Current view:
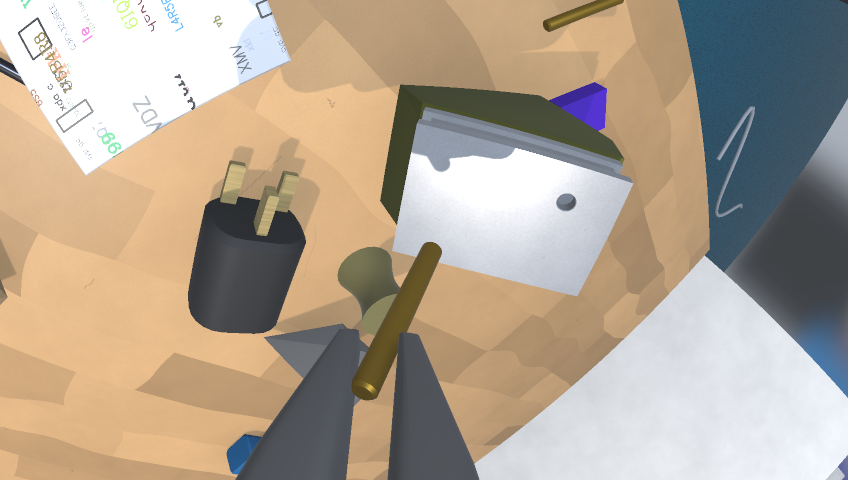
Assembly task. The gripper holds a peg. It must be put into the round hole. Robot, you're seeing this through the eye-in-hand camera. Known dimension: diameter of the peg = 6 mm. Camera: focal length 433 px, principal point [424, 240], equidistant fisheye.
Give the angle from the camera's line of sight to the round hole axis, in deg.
30°
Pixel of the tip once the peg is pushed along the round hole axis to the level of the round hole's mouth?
[445, 192]
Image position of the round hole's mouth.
[566, 202]
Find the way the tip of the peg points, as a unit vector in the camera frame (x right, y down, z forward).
[0.28, -0.52, 0.80]
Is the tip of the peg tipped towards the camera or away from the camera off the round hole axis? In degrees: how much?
Away, 2°
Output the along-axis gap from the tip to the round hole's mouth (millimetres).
35 mm
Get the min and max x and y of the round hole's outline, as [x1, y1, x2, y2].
[556, 194, 575, 210]
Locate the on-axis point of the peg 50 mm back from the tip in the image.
[366, 385]
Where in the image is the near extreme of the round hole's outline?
[566, 194]
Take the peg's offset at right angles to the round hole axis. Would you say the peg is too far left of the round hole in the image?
Yes
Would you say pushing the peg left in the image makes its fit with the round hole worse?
Yes
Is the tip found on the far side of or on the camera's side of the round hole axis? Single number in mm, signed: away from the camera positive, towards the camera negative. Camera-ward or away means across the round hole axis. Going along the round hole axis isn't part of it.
-5
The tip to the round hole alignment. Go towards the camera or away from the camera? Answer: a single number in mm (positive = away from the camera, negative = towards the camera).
5
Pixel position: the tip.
[432, 249]
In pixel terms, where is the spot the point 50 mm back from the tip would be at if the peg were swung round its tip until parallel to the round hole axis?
[398, 394]
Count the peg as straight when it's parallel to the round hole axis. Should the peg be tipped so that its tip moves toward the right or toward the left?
Its tip should move toward the left.
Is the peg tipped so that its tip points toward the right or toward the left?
Its tip points toward the right.
